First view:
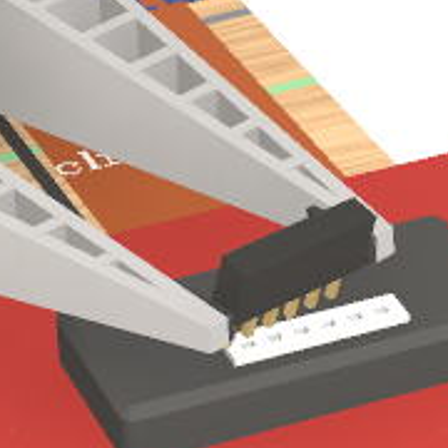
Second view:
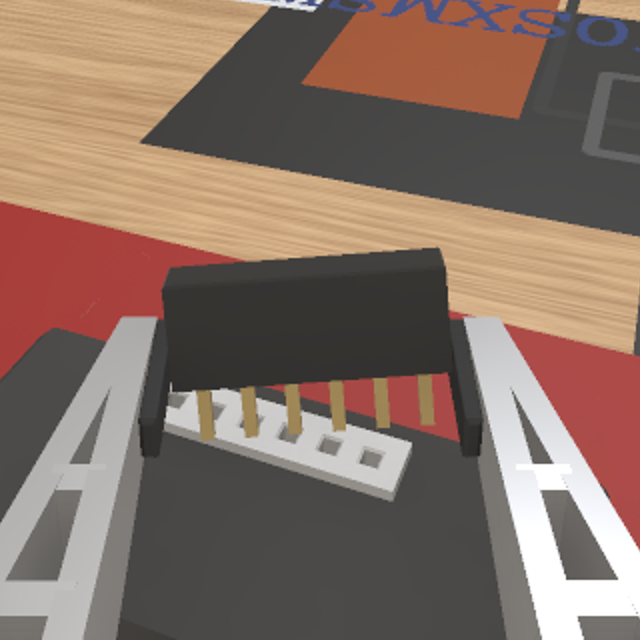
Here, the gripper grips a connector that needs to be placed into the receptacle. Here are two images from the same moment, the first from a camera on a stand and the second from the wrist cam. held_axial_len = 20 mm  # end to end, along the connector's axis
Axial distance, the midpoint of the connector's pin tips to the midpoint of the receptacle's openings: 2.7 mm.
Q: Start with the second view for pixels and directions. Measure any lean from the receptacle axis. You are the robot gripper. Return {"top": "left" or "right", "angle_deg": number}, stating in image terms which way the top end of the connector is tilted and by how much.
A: {"top": "left", "angle_deg": 4}

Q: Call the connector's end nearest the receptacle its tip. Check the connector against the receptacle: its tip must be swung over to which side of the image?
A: Left

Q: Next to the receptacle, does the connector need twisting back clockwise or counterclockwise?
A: clockwise

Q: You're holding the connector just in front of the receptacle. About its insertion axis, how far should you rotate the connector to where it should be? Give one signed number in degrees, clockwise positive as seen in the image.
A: +21°

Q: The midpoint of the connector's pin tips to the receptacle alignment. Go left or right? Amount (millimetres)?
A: left, 5.6 mm

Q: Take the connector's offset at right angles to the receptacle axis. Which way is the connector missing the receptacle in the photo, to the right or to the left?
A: It's missing it to the right.

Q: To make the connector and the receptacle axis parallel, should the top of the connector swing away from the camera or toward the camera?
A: toward

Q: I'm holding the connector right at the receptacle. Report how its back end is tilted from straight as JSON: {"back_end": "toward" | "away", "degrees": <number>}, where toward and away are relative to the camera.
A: {"back_end": "away", "degrees": 15}

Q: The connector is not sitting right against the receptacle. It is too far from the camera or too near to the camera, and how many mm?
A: Too near to the camera, by 3.1 mm.

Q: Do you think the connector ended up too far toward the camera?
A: Yes

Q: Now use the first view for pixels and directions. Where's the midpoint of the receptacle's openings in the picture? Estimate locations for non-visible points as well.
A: (314, 325)

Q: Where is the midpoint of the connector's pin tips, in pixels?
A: (278, 319)

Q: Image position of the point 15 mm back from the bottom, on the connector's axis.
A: (295, 255)

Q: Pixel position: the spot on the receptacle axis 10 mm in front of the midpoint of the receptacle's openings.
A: (312, 278)

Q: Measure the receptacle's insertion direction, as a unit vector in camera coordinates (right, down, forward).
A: [0.02, 0.88, 0.47]

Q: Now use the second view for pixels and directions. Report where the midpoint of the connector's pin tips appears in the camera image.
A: (317, 429)

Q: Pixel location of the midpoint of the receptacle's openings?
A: (269, 427)

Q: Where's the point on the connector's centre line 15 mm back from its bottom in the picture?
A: (307, 307)

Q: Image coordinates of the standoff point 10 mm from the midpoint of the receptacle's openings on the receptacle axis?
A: (268, 361)

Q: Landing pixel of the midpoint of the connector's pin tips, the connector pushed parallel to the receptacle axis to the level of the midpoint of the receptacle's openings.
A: (317, 446)

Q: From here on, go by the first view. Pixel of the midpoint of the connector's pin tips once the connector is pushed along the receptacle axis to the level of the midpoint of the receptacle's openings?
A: (279, 332)

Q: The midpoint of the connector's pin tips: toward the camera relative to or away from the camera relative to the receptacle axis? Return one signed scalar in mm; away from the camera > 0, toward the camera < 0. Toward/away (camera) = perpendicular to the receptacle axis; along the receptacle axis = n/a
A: -1.5

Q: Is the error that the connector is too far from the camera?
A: No

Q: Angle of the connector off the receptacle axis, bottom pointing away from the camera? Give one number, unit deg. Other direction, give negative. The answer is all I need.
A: 8
